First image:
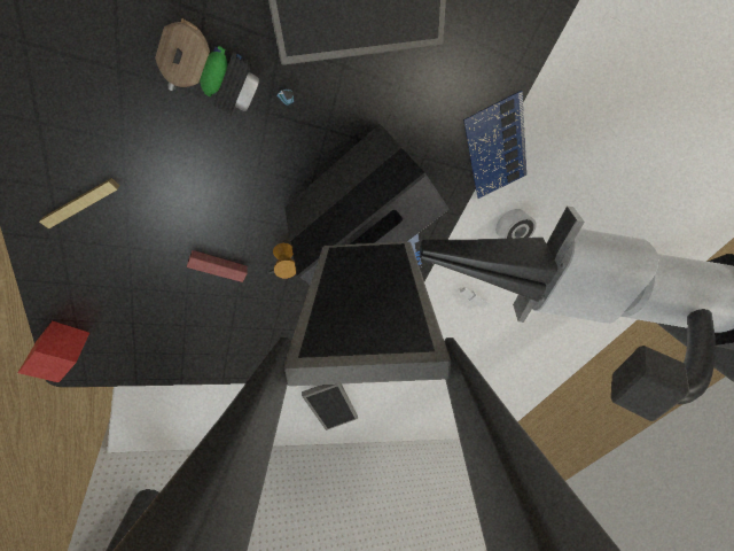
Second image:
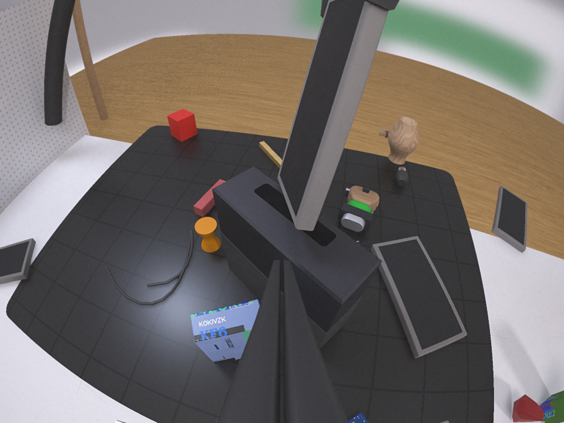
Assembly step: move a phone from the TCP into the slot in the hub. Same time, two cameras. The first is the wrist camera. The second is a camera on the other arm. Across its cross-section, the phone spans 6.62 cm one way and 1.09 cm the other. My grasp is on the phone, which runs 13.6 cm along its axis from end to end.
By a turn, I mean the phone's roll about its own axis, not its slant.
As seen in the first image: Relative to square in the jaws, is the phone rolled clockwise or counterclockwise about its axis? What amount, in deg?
counterclockwise, 3°

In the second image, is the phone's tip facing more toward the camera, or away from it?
away
